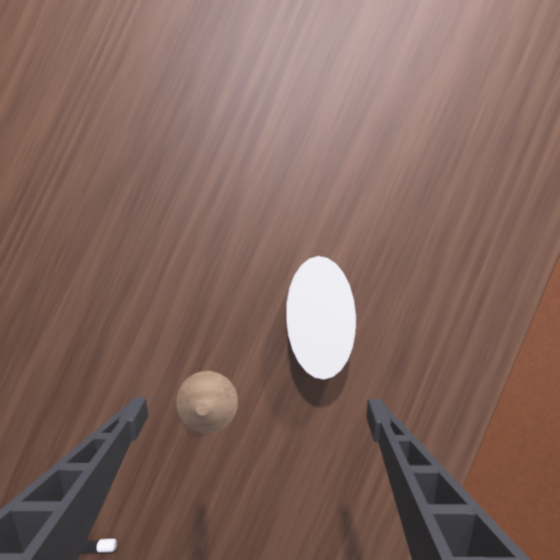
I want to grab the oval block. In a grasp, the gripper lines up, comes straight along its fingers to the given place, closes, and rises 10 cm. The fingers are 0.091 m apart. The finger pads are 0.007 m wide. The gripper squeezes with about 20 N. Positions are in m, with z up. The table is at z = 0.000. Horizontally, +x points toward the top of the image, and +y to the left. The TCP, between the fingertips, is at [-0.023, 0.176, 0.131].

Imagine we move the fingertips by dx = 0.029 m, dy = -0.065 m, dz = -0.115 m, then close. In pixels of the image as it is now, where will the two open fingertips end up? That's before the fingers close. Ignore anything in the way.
[294, 318] and [420, 318]

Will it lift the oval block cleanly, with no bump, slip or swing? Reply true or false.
false

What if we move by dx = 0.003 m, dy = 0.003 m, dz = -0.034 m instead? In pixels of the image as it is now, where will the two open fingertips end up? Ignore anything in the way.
[166, 380] and [346, 381]

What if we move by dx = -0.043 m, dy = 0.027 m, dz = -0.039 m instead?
[122, 468] and [298, 469]

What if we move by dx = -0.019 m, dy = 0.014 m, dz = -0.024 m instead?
[136, 430] and [326, 432]

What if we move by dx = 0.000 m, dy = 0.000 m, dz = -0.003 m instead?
[150, 404] and [365, 406]

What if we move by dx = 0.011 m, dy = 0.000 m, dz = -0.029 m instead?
[168, 366] and [353, 367]

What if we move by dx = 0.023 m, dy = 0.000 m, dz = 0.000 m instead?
[148, 351] and [366, 352]

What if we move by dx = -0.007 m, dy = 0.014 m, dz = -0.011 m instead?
[125, 414] and [330, 416]
